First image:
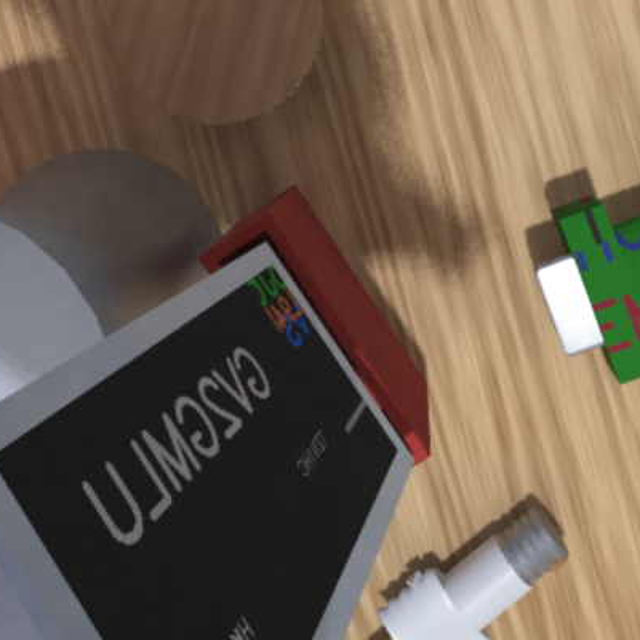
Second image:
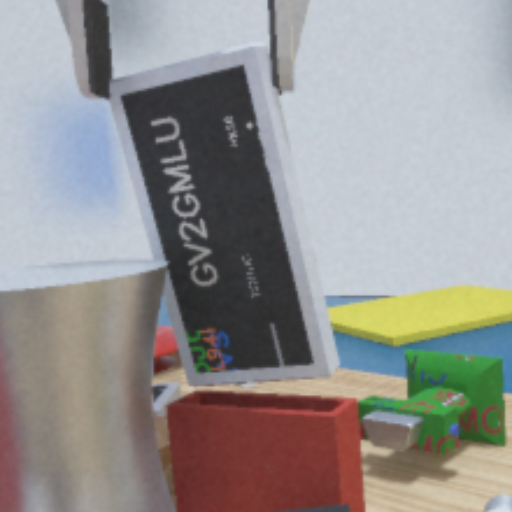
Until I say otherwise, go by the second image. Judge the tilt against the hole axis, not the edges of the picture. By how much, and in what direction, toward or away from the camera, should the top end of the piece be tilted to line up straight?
5° away from the camera

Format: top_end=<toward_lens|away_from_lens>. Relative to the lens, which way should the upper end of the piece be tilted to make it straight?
top_end=away_from_lens

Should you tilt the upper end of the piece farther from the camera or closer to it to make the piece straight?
farther

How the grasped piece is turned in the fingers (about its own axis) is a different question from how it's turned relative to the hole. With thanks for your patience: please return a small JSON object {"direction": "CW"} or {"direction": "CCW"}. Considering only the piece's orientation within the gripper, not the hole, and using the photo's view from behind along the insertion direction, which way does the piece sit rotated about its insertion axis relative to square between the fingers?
{"direction": "CW"}

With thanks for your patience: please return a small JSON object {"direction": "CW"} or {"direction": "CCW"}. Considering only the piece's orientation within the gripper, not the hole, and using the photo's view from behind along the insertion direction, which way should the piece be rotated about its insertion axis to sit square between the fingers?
{"direction": "CCW"}

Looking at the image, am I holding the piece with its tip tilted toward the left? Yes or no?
No

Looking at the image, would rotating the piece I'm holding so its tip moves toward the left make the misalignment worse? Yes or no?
No

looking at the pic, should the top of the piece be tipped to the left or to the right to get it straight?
right

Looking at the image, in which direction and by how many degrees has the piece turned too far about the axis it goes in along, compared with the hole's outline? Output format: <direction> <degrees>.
counterclockwise 3

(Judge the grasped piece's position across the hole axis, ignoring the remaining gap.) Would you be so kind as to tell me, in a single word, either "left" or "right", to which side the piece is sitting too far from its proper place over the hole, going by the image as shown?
right

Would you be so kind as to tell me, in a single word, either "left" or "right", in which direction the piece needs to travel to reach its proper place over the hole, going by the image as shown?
left

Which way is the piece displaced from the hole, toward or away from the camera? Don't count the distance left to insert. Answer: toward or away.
away

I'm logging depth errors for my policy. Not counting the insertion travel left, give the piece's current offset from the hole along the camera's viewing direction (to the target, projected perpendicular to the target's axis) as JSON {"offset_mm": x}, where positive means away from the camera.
{"offset_mm": 3}
